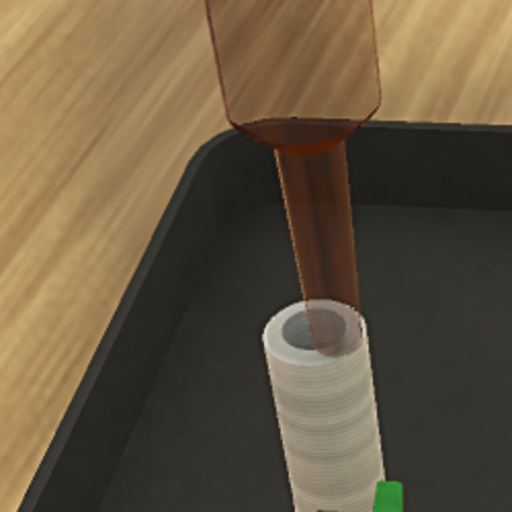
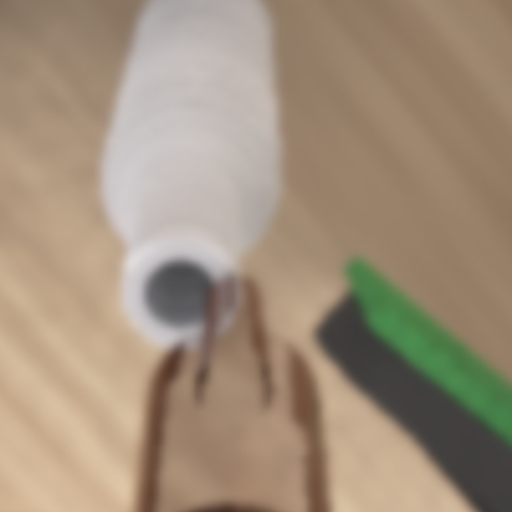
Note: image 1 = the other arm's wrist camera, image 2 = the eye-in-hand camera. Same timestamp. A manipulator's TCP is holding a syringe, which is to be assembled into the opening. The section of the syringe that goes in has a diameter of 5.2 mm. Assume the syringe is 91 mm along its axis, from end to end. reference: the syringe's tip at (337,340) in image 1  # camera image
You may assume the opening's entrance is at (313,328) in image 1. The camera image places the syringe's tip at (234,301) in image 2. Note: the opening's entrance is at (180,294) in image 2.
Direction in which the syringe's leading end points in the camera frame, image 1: [0.05, 0.69, 0.72]
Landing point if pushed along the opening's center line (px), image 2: (234,295)
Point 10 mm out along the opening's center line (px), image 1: (298,231)
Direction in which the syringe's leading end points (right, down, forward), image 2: [0.02, -0.38, 0.93]
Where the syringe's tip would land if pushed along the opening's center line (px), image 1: (339,353)
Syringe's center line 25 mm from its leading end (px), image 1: (298,67)
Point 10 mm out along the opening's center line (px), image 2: (176,337)
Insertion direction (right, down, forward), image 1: [0.05, 0.69, 0.72]
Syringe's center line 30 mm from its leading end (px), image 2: (232,451)

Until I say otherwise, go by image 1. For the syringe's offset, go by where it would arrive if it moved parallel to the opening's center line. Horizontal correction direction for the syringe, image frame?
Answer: left

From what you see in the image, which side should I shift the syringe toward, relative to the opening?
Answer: The left
